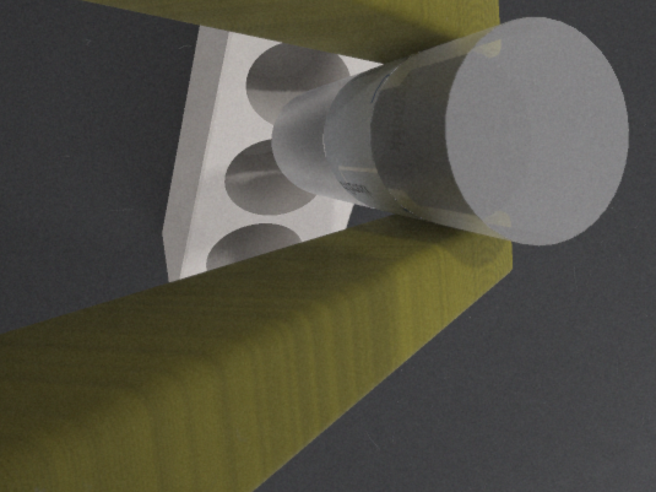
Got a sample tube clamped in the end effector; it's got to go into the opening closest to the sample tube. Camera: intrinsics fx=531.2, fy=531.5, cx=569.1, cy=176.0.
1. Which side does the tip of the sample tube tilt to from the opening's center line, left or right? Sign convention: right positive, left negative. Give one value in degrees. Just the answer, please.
-14

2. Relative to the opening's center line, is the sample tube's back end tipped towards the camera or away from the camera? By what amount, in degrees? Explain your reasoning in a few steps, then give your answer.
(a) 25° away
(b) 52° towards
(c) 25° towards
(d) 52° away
Tip at (331, 142)
50 mm back along its center line: (407, 139)
If it were straight, that would be at (401, 261)
The difference has a component of 82.7 px towards the camera
At about 3.9 px/mm, that's 82.7 / 3.9 = 21.2 mm
Its back end leans asin(21.2 / 50) = 25° that way, so its tip points away from the camera
Answer: c

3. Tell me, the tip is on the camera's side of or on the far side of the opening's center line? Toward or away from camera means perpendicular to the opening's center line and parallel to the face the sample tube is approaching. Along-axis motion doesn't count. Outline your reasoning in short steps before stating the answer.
Tip at (331, 142), opening at (301, 87)
Gap along the axis ≈ 39.6 mm
Pushed straight in, it lands at (294, 81)
Its miss has a component of 8.3 px towards the camera
Scale that way ≈ 3.1 px/mm
Offset = 8.3 / 3.1 = 2.7 mm
Answer: camera's side

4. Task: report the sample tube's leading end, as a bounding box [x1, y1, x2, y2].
[277, 93, 379, 190]

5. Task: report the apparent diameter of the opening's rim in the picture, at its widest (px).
105 px

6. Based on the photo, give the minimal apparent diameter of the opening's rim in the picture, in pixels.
89 px

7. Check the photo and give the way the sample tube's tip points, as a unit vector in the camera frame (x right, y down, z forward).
[-0.63, -0.04, 0.77]

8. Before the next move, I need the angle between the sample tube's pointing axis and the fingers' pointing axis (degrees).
51°

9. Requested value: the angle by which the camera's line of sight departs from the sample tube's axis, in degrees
15°

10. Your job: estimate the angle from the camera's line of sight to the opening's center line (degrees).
27°

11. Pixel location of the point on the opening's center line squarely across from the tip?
(338, 148)

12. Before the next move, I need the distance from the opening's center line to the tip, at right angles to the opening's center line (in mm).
2.8 mm
